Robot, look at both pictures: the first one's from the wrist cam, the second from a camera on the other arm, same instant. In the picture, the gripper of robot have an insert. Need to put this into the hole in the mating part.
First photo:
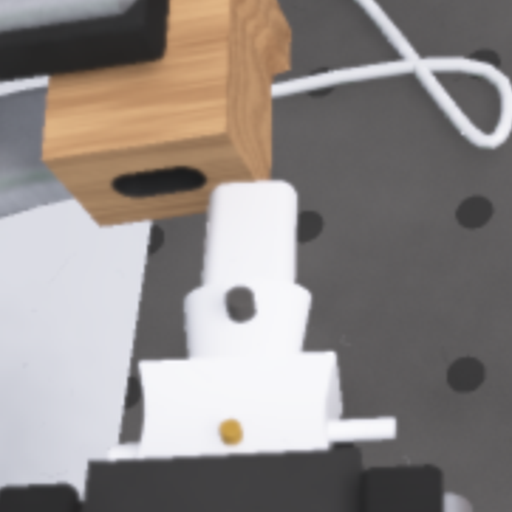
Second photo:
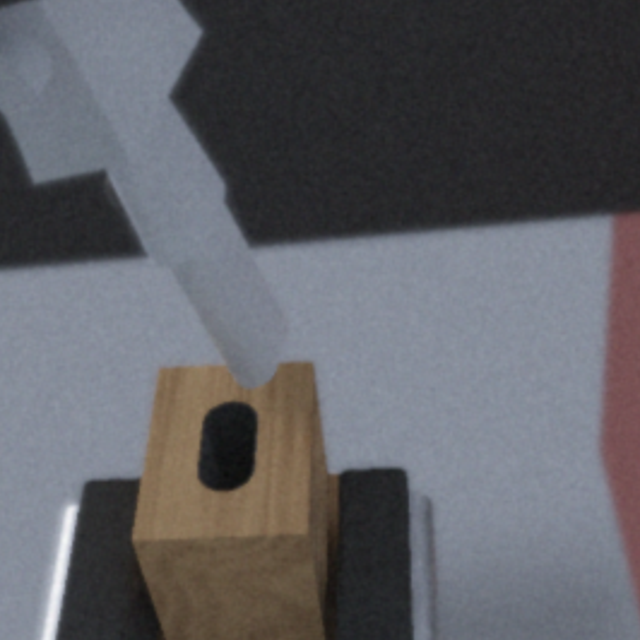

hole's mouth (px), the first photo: [159, 182]
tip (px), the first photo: [253, 195]
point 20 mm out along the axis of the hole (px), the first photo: [149, 366]
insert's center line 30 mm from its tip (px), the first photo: [240, 429]
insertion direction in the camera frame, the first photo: [-0.02, -0.92, 0.38]
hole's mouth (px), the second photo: [228, 445]
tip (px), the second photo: [264, 354]
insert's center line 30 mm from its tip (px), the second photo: [88, 45]
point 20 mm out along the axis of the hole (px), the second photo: [186, 257]
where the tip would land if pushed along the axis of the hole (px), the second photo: [266, 365]
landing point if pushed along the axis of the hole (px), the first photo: [253, 183]
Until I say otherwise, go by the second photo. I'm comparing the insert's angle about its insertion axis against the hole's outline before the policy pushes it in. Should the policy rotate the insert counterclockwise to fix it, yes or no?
Yes.
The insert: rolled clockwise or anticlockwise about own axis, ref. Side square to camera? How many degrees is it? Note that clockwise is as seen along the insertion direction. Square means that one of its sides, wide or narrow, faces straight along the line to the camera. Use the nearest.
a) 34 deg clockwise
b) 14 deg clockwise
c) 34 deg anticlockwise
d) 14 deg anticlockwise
a
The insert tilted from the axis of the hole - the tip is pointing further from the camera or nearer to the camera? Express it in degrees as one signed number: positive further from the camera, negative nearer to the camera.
-8
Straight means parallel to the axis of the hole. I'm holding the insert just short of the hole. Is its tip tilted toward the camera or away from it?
Toward the camera.
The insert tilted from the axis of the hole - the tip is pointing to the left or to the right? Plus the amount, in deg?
right, 16 deg
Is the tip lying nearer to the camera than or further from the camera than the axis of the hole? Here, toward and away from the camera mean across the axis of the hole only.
further
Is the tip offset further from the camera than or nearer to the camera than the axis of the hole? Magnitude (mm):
further, 8 mm
